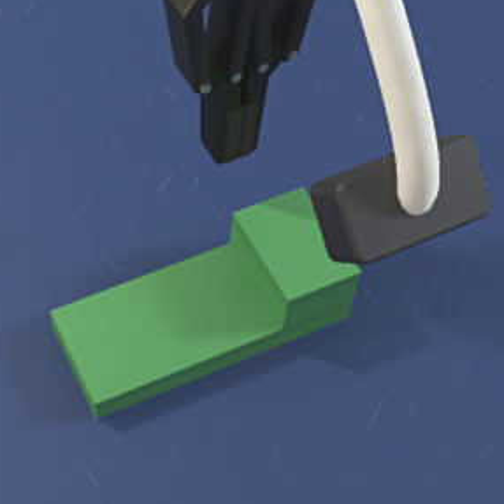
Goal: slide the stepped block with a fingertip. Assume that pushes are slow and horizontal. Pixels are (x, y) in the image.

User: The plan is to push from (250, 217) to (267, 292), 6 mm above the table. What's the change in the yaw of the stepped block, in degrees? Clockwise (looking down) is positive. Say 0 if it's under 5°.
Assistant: 21

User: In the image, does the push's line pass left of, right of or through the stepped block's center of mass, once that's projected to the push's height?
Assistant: Right of it

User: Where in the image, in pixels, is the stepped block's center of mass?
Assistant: (229, 296)

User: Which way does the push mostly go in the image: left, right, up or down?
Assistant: down
